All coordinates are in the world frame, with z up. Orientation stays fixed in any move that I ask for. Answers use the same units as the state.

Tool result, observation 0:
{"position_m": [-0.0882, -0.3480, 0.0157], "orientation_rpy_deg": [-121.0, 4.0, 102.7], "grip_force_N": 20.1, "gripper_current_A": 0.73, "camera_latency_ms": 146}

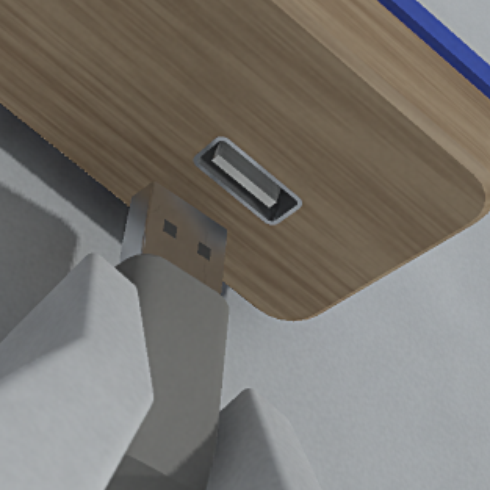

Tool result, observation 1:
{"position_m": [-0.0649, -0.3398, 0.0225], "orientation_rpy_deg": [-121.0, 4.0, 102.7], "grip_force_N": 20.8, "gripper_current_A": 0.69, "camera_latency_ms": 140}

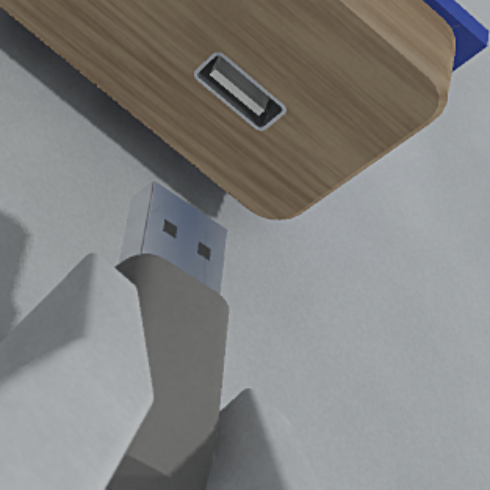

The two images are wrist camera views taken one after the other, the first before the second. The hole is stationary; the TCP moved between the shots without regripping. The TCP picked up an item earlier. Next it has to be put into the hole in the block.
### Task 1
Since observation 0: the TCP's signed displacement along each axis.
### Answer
[0.0233, 0.0082, 0.0068]
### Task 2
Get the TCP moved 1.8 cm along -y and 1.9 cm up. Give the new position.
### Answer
[-0.0649, -0.3578, 0.0415]
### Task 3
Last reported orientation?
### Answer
[-121.0, 4.0, 102.7]
